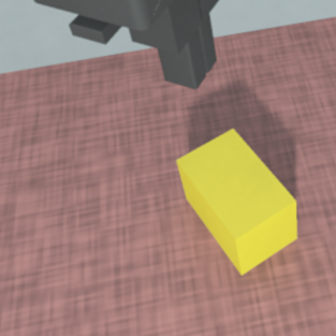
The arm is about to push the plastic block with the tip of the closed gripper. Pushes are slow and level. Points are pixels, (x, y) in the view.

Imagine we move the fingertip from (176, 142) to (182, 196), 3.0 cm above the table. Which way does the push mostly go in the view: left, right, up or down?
down

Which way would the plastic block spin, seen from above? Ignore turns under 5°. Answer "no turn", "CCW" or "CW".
CCW
